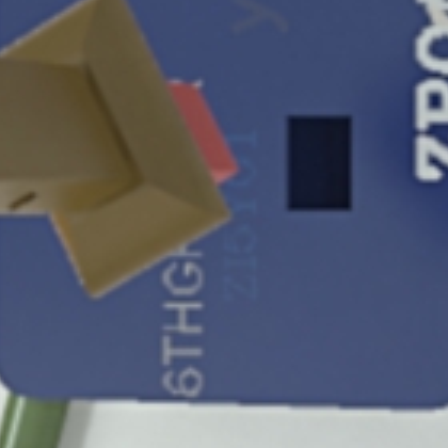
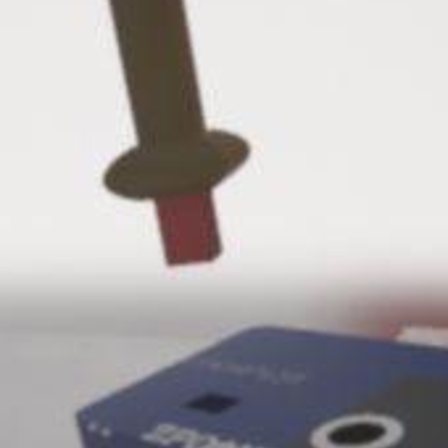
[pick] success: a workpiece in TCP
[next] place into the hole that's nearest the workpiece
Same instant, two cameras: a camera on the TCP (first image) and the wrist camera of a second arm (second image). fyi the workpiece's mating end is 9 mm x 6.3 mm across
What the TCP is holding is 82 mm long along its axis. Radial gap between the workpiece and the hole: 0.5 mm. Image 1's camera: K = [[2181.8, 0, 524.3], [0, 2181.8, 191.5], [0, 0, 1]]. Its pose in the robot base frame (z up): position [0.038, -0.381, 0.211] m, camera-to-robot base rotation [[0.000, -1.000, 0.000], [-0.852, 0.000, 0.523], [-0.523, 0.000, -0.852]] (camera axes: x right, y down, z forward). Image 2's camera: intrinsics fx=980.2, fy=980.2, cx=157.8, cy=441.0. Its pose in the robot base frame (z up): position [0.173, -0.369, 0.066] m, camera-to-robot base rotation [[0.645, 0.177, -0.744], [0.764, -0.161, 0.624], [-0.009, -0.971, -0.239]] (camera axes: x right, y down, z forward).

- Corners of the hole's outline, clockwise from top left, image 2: (181, 406), (208, 392), (244, 399), (216, 414)
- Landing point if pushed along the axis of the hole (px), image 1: (308, 149)
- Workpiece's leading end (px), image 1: (191, 144)
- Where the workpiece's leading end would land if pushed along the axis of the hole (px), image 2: (221, 402)
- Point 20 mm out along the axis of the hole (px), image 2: (193, 302)
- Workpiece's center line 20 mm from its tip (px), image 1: (85, 139)
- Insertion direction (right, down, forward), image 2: [0.20, 0.90, 0.39]
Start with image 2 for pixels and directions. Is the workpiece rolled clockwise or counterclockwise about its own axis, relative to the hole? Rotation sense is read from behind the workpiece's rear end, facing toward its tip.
Counterclockwise
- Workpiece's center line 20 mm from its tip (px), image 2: (173, 146)
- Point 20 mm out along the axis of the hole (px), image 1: (237, 160)
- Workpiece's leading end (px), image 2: (195, 260)
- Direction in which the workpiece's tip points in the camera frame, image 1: [0.30, 0.00, 0.95]
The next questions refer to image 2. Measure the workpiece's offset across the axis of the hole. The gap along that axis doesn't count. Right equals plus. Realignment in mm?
-1.8 mm
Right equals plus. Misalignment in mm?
1.8 mm
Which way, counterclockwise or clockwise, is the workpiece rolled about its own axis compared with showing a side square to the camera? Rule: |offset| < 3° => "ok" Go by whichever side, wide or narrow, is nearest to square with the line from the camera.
Clockwise
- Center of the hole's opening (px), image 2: (212, 403)
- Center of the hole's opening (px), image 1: (319, 163)
